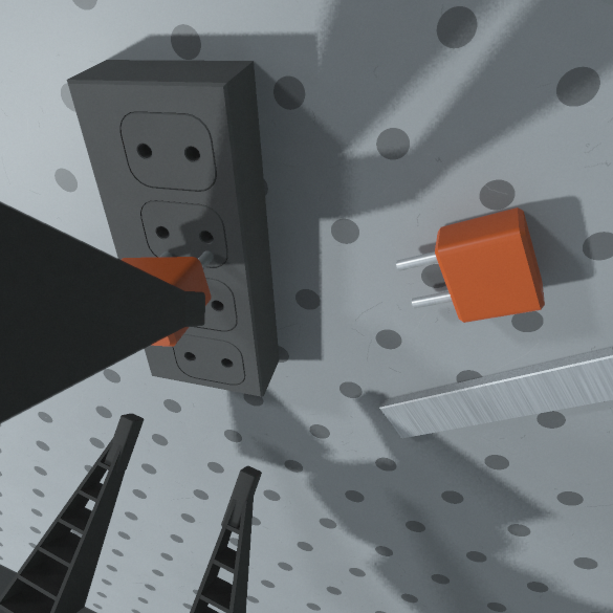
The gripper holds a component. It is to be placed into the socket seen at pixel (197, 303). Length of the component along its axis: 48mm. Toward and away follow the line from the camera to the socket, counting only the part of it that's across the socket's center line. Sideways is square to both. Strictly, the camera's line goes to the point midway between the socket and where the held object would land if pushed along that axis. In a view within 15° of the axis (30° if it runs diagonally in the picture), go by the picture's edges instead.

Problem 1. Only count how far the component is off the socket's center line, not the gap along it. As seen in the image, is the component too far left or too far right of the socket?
Too far left
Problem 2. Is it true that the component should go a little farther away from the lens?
Yes
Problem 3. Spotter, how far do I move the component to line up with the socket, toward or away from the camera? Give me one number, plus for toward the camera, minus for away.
-21.1 mm
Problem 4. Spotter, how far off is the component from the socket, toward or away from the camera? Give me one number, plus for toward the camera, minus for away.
+21.1 mm
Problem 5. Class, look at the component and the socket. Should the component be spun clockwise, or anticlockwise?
clockwise
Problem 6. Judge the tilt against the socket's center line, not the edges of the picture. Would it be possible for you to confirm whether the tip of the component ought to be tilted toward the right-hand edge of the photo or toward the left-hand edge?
It ought to be tilted toward the left-hand edge.
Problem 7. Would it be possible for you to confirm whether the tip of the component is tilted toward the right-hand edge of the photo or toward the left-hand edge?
It is tilted toward the right-hand edge.
